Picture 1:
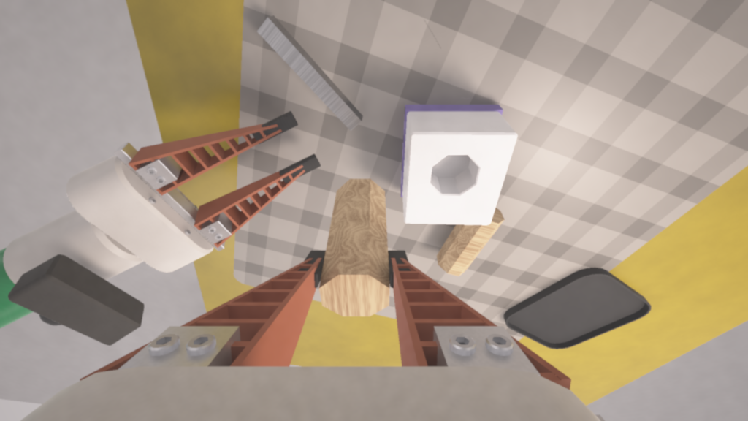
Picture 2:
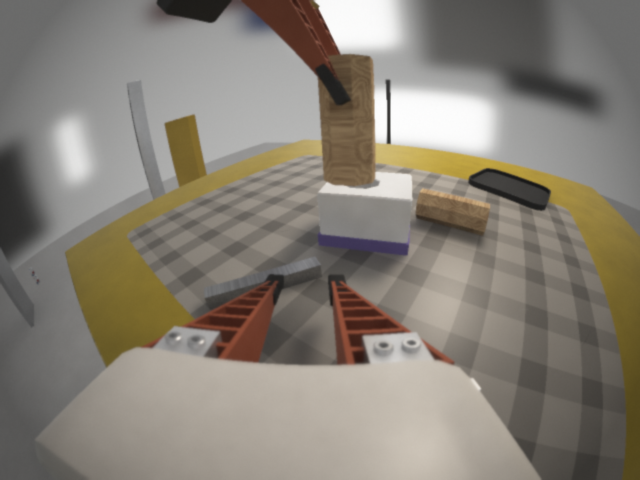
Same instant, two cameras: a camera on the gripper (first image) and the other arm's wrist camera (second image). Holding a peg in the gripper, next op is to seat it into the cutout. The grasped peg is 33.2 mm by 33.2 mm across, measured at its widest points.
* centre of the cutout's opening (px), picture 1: (454, 176)
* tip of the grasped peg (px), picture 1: (360, 199)
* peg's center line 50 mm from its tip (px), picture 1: (357, 250)
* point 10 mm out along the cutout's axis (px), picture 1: (456, 183)
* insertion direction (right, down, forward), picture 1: [0.05, -0.62, 0.78]
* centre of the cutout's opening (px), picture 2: (361, 182)
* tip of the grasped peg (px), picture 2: (349, 178)
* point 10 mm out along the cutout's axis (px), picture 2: (361, 172)
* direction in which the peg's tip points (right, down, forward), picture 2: [0.06, 0.87, 0.48]
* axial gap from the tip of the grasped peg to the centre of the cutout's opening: 0.0257 m
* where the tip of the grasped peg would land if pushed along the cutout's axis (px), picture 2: (350, 212)
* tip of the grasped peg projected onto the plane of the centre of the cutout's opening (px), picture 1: (363, 179)
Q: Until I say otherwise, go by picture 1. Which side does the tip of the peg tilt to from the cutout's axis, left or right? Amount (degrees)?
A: left, 2.7°
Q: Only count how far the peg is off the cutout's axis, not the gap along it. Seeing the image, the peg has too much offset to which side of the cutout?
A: The left
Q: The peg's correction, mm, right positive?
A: 68.4 mm
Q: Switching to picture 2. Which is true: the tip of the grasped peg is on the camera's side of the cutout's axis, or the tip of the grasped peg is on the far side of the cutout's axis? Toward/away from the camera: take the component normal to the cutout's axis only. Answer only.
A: camera's side
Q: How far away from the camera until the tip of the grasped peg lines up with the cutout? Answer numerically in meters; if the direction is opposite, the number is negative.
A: 0.0679
